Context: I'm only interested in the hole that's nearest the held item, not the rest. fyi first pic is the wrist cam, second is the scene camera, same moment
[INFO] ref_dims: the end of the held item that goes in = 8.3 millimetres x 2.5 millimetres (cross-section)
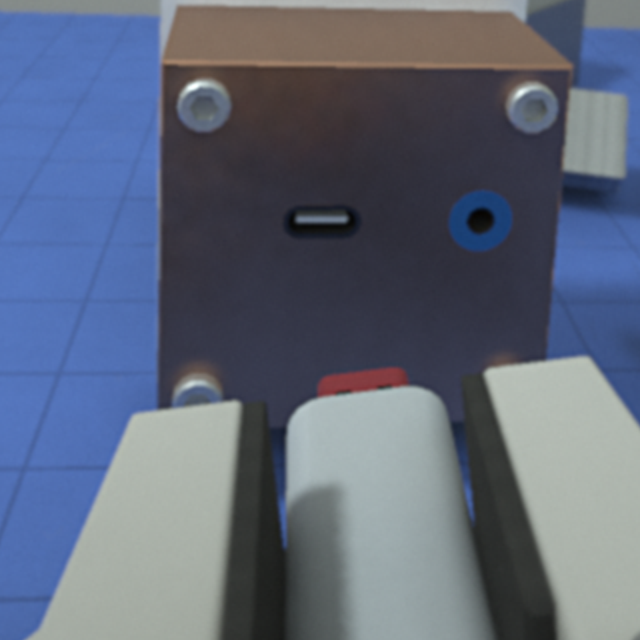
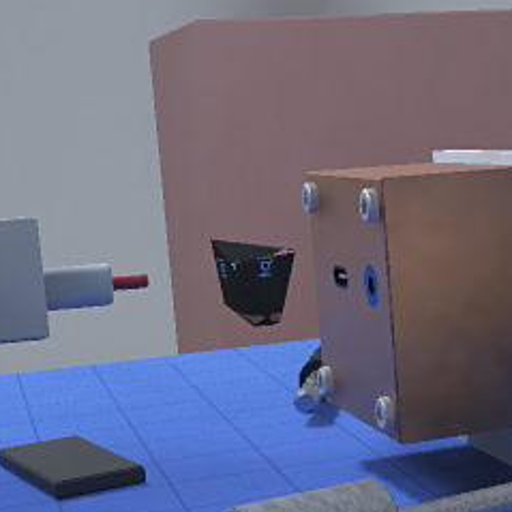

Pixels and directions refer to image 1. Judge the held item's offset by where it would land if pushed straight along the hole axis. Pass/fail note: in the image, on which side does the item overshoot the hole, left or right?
Right

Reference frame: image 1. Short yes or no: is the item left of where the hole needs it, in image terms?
No

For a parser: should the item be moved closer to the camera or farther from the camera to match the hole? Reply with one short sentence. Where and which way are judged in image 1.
It should be moved farther from the camera.

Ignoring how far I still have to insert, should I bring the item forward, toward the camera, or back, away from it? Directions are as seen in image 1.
I should bring it back.

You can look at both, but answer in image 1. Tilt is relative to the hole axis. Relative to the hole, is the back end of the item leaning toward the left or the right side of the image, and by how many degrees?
Toward the left side, 3 degrees

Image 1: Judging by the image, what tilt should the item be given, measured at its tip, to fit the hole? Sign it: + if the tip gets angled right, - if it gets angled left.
-3°

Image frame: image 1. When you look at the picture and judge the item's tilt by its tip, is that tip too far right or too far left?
The tip is too far right.

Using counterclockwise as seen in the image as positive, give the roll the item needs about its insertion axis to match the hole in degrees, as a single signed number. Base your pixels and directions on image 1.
-8

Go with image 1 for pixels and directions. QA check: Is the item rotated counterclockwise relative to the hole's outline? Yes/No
Yes
